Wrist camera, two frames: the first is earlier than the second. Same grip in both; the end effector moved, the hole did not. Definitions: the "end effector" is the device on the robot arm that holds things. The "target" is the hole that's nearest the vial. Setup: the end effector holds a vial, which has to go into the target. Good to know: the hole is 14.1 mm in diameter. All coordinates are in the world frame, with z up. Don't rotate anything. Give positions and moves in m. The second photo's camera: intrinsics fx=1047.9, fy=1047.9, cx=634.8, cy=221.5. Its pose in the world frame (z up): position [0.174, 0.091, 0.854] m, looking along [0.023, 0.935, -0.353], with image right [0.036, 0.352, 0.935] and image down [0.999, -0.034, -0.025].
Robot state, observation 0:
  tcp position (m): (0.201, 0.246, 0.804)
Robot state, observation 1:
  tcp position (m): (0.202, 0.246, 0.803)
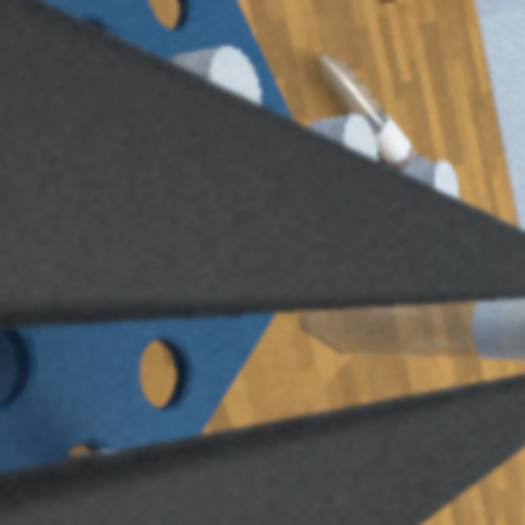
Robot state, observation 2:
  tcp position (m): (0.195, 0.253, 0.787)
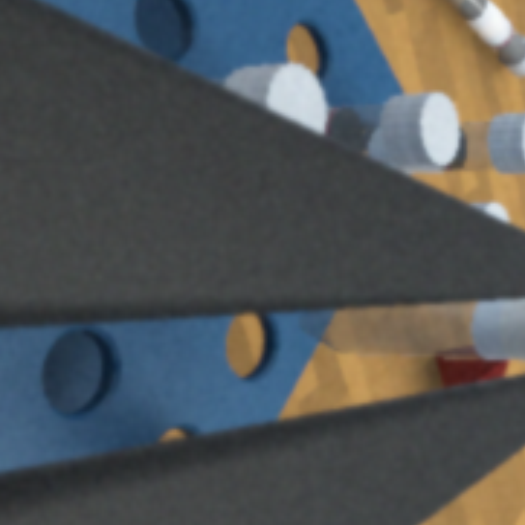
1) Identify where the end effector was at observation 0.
(0.201, 0.246, 0.804)

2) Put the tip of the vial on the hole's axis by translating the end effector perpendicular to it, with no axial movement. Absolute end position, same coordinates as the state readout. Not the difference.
(0.201, 0.264, 0.787)

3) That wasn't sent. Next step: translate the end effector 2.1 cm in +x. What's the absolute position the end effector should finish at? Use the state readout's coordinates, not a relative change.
(0.216, 0.253, 0.787)
